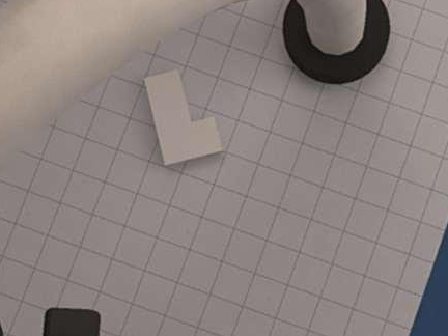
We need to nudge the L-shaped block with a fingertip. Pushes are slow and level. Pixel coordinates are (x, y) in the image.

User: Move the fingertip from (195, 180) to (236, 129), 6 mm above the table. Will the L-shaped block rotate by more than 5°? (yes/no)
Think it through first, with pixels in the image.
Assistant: In the image, it goes mostly up.
The center of mass is at (179, 122).
The push's line passes right of the center of mass.
Pushing up, right of the center of mass, turns it counterclockwise.
Answer: yes
